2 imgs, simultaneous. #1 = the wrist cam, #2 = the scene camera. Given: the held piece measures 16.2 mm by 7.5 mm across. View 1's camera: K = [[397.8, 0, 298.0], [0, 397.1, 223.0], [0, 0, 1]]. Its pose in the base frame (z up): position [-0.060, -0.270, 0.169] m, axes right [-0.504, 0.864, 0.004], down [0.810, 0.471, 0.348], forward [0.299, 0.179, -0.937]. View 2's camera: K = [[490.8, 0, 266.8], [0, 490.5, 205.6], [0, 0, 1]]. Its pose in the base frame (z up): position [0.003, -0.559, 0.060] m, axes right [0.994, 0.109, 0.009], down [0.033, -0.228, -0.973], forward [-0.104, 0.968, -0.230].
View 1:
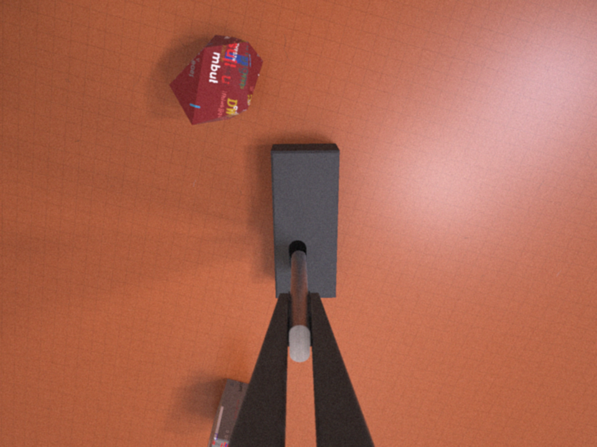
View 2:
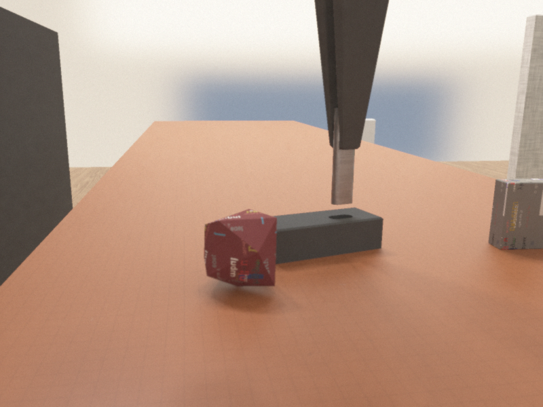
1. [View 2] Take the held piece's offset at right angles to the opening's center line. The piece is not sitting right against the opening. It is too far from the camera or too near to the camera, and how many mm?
Too far from the camera, by 1 mm.

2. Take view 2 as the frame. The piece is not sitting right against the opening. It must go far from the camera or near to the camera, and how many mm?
Near to the camera, by 1 mm.

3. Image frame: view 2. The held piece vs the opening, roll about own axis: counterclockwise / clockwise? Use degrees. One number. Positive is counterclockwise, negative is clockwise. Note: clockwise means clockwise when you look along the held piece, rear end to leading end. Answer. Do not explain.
0

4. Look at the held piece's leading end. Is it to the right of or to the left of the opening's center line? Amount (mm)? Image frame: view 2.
0 mm

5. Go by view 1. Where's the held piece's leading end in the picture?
(298, 264)

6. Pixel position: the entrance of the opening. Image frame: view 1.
(297, 255)

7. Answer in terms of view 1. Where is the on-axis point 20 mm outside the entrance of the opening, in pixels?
(297, 272)

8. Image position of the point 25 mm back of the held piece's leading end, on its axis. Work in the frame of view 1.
(299, 289)

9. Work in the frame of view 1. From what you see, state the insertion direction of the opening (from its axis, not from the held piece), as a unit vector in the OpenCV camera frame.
[0.00, -0.35, 0.94]

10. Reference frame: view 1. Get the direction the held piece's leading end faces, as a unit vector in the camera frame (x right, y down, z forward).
[0.00, -0.35, 0.94]

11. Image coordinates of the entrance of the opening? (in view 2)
(340, 216)

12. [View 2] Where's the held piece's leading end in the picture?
(341, 203)

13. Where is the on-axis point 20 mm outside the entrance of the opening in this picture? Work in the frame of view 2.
(341, 188)

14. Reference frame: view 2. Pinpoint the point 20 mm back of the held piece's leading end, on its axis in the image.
(342, 174)

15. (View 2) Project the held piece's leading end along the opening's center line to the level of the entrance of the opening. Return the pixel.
(341, 216)

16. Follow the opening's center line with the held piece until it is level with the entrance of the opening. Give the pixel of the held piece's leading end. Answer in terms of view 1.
(298, 257)
